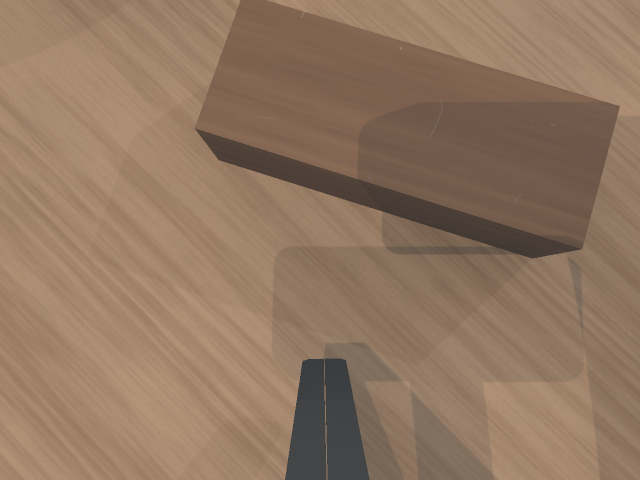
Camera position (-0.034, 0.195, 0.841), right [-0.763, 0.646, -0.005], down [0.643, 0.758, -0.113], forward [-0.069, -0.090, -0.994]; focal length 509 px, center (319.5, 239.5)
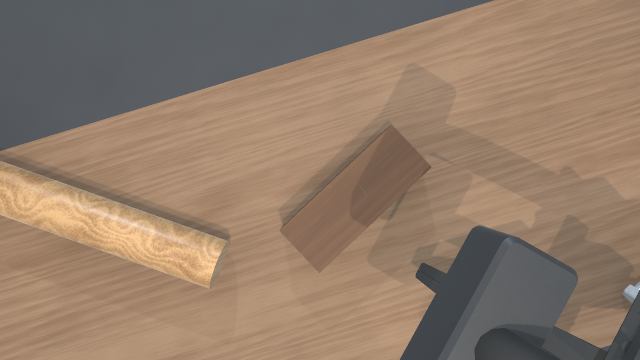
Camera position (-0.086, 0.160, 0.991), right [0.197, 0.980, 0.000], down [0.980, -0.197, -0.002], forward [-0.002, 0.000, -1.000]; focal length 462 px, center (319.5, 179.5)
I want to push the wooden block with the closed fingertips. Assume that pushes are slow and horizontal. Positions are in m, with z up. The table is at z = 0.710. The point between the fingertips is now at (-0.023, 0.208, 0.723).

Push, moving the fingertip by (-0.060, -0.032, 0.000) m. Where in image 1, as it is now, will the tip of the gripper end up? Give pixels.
(431, 100)

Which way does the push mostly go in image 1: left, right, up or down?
up

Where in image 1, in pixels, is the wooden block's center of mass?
(398, 135)

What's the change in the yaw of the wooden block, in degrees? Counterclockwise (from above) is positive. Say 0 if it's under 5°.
29

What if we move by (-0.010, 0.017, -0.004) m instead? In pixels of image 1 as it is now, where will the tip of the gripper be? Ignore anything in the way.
(404, 394)
